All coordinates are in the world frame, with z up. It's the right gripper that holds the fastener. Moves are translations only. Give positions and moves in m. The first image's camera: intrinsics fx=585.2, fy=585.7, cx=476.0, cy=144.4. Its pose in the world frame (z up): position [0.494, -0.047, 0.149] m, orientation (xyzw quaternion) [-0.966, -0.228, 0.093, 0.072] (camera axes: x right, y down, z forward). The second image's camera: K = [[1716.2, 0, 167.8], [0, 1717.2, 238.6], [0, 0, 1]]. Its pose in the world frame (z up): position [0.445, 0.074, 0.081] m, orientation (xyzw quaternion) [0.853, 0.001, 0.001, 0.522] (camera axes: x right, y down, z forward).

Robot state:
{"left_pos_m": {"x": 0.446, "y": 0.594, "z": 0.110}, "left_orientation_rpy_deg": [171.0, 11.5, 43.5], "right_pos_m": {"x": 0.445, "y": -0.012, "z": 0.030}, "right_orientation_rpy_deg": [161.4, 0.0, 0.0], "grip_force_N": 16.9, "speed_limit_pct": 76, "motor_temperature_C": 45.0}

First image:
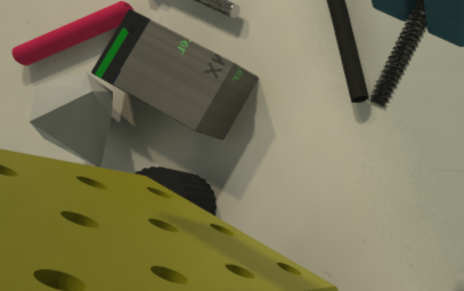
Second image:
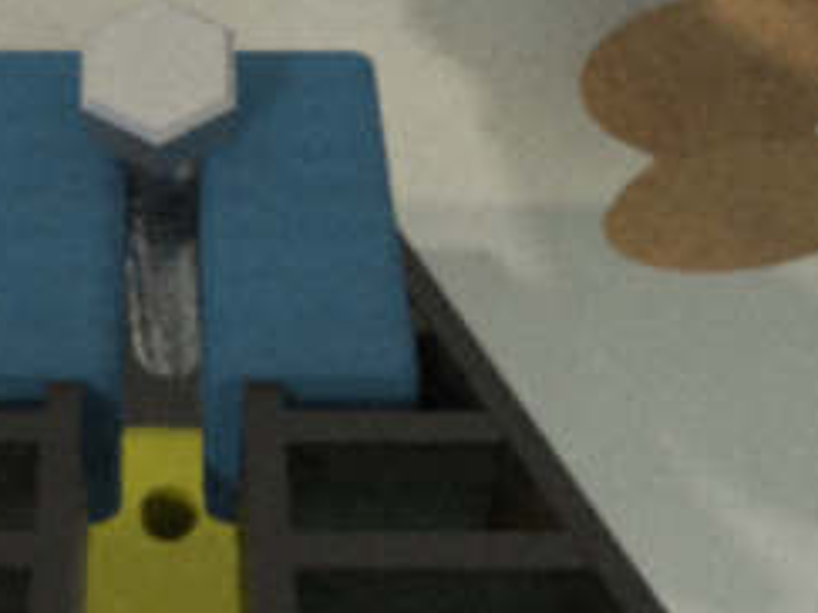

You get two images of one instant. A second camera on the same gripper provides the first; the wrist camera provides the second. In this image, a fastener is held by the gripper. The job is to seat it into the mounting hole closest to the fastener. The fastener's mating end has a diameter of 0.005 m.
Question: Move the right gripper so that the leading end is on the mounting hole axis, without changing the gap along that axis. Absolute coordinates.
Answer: {"x": 0.445, "y": -0.012, "z": 0.030}
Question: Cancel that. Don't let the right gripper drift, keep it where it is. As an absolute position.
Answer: {"x": 0.445, "y": -0.012, "z": 0.030}
